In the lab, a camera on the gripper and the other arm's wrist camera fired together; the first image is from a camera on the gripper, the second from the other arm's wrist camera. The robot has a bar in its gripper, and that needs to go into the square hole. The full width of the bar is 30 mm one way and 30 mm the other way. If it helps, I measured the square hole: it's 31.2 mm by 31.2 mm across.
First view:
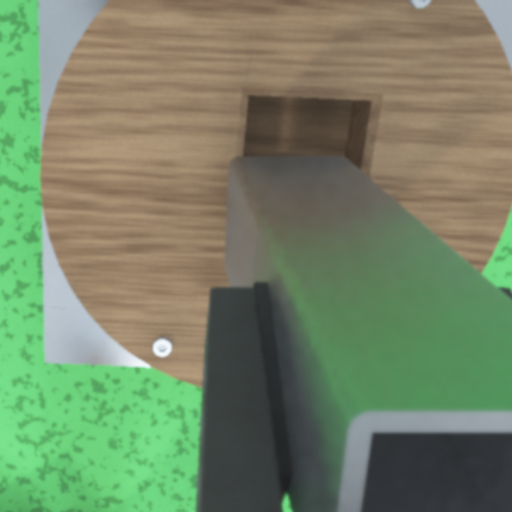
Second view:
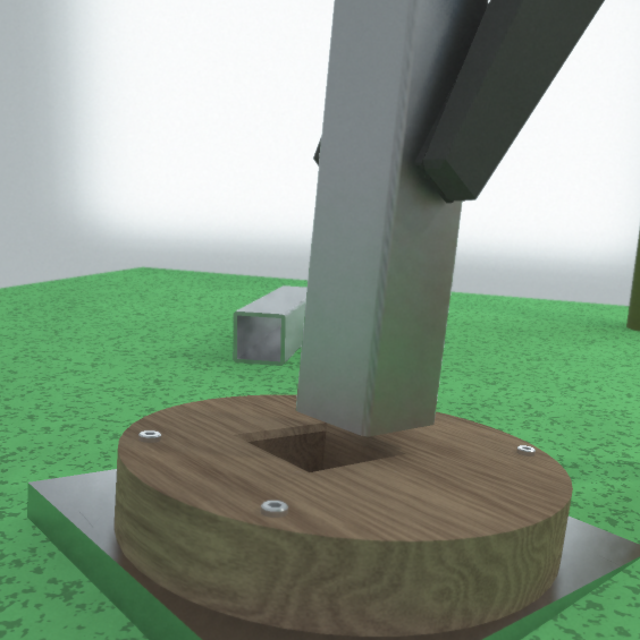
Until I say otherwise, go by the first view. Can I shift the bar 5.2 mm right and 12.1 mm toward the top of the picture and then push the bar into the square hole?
No. Twist the bar 2° clockwise, as seen from its back end. Then make that move, and guide it straight in.

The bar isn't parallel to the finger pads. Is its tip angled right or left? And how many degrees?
0°
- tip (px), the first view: (285, 215)
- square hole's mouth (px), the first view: (303, 161)
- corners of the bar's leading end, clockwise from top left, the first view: (229, 156), (350, 156), (337, 271), (224, 271)
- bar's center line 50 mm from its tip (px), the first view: (327, 285)
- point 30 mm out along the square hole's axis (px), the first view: (329, 189)
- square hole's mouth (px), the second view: (319, 444)
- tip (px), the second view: (365, 417)
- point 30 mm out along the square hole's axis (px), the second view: (330, 341)
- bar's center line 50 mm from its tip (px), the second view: (384, 244)
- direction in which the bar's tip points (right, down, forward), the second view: [-0.11, 0.98, 0.17]
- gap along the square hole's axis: 8.1 mm
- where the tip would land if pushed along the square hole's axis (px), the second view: (362, 443)
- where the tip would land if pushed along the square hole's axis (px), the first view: (280, 207)
